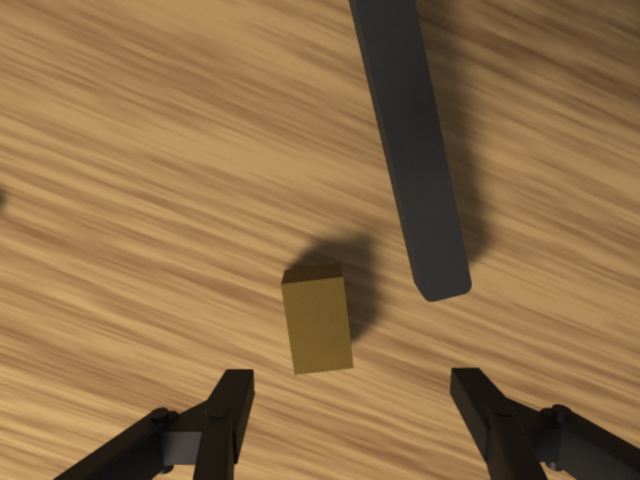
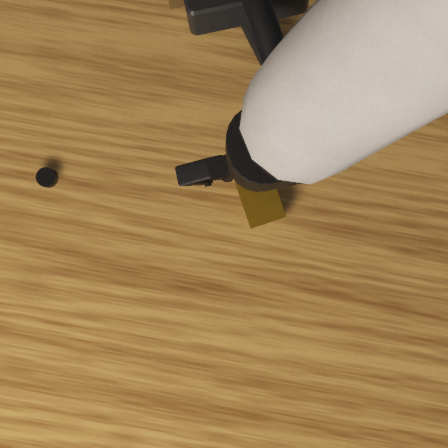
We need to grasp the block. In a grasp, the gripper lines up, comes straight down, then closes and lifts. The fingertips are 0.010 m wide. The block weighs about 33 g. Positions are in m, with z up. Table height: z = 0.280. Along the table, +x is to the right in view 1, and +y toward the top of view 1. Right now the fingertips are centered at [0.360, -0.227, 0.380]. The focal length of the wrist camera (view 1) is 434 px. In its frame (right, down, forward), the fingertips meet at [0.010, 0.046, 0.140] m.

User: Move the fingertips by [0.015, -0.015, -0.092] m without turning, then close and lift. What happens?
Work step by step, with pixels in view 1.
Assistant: Open fingertips: [308, 313] and [425, 312]
Their height above the table: 0.008 m
Way in: a finger hits the block at [306, 334].
Answer: A finger hits the block on the way in.
